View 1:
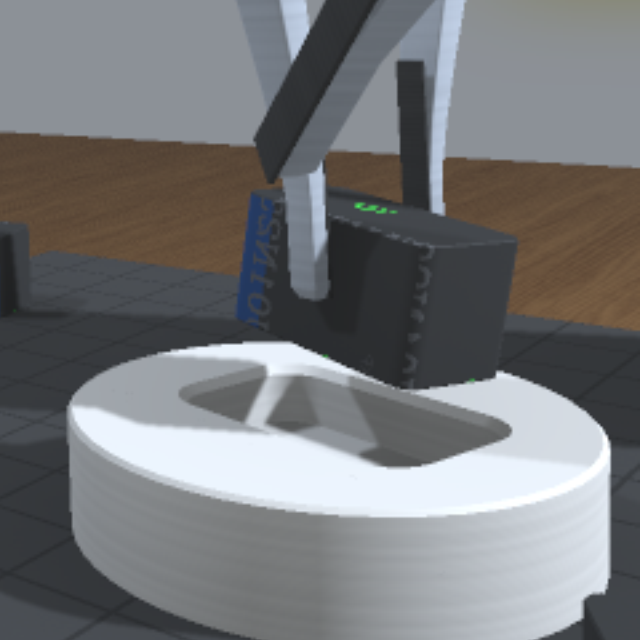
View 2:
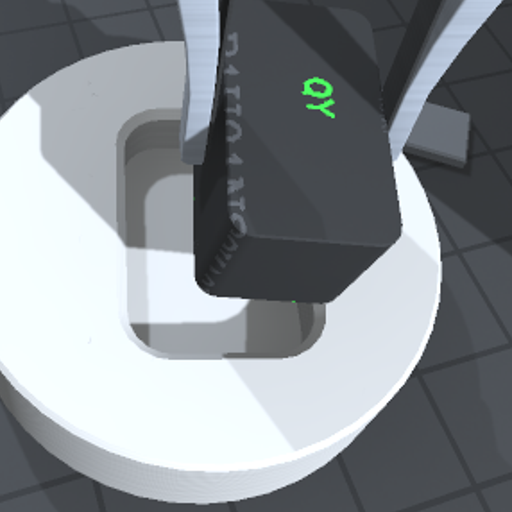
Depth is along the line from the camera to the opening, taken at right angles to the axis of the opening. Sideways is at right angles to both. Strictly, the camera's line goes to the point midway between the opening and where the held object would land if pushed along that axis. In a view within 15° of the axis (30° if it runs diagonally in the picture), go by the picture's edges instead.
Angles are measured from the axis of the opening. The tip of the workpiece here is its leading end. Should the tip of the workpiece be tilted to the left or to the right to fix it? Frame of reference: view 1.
The tip should be tilted to the right.
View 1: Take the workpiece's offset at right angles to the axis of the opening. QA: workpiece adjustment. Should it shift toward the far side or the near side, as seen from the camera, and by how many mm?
Near side, 6.0 mm
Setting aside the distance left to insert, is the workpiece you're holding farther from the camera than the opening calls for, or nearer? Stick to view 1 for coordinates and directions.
Farther
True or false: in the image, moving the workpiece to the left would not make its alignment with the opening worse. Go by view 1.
True
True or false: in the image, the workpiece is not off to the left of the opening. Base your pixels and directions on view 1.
True
